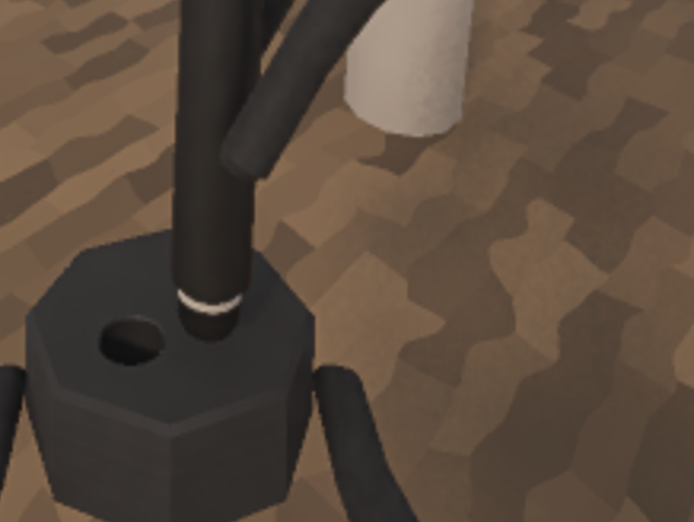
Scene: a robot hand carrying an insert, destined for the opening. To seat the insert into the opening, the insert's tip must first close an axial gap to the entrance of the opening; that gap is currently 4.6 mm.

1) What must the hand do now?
Tilt the insert's rear end 2° to the left, pivoting on its tip. Move the insert 11.5 mm to the left and 2.7 mm away from the viewer. Then push it straight in.
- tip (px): [208, 322]
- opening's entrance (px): [132, 339]
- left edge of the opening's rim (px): [99, 339]
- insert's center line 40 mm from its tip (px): [219, 59]
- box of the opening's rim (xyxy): [99, 317, 164, 363]
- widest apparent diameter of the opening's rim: 65 px
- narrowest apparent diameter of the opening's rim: 47 px
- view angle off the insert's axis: 54°
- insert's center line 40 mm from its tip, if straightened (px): [208, 58]
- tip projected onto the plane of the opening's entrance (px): [208, 352]
